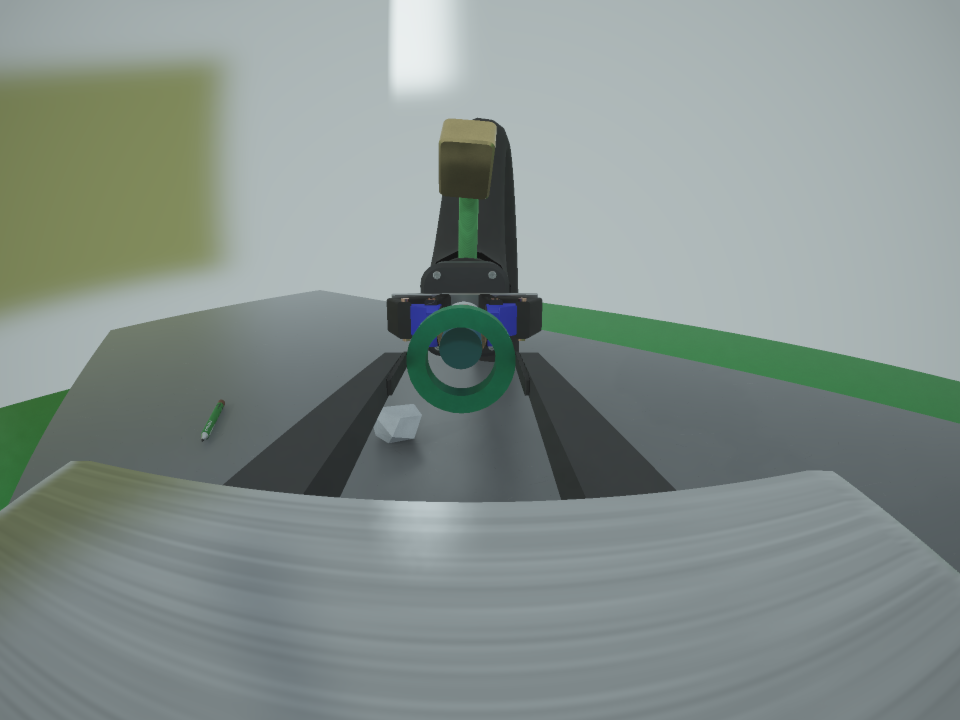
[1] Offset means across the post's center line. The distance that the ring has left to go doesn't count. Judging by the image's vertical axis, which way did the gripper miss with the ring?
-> Down
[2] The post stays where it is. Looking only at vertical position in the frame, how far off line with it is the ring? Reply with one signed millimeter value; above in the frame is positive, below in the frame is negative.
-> -2.2 mm
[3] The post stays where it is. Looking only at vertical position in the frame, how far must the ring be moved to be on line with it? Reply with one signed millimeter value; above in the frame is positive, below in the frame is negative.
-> +2.2 mm
